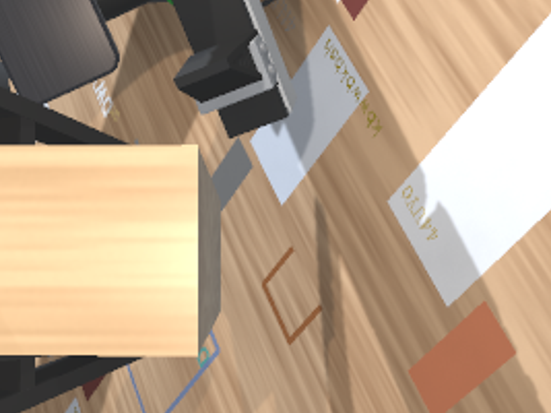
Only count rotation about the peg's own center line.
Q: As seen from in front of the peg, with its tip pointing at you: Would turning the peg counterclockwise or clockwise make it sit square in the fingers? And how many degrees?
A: 0.0 degrees
